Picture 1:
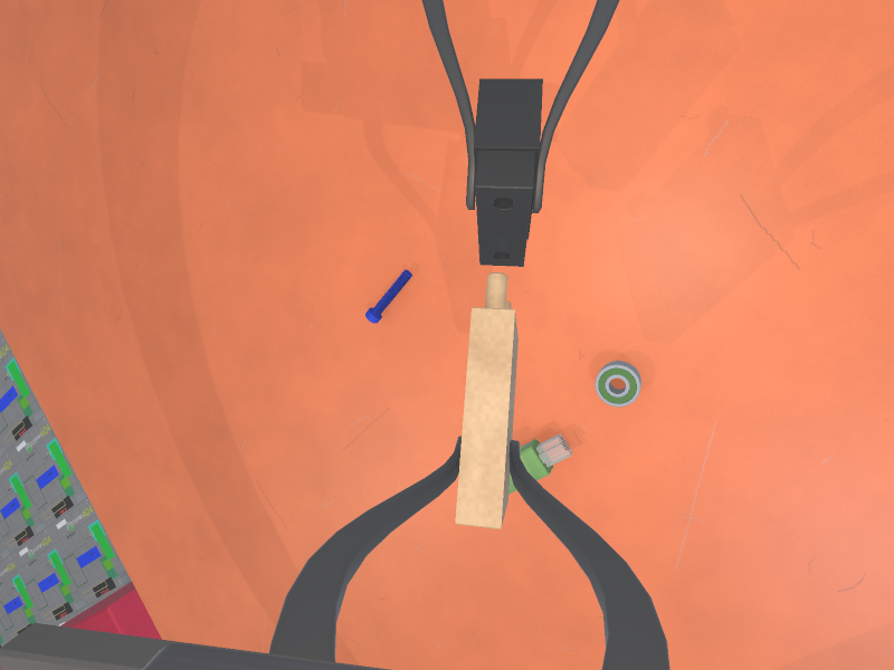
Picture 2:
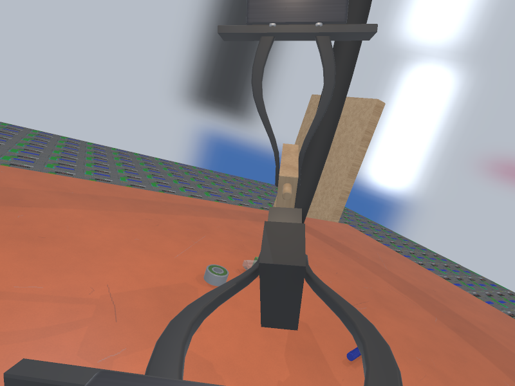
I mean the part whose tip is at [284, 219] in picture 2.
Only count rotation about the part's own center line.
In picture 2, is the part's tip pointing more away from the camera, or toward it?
Toward
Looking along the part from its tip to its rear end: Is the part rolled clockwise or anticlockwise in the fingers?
Clockwise
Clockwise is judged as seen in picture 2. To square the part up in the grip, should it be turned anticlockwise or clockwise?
Anticlockwise
